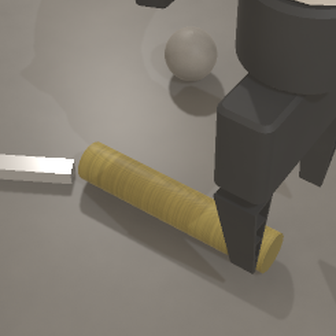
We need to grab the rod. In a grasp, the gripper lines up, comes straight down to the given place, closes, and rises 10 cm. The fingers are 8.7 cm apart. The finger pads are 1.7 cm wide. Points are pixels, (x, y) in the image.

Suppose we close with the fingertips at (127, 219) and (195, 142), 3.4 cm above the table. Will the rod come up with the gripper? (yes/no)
no
